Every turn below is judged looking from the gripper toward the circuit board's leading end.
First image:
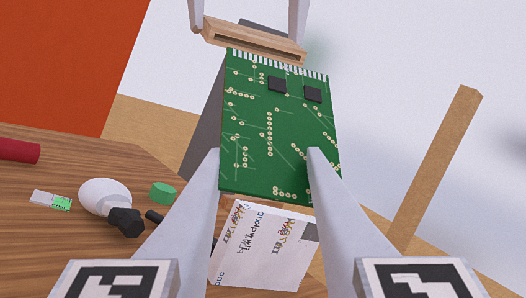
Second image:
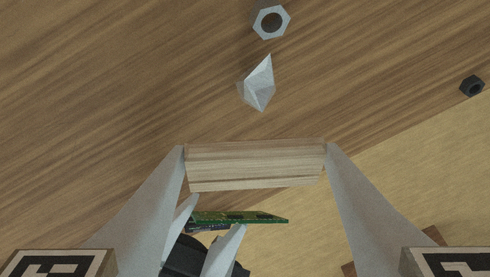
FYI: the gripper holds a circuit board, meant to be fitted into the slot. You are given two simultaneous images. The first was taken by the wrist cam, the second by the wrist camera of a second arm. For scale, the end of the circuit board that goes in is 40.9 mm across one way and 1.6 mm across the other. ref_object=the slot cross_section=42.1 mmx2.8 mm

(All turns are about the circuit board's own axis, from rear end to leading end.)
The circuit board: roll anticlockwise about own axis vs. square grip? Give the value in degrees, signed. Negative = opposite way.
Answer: -22
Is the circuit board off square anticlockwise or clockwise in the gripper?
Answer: clockwise
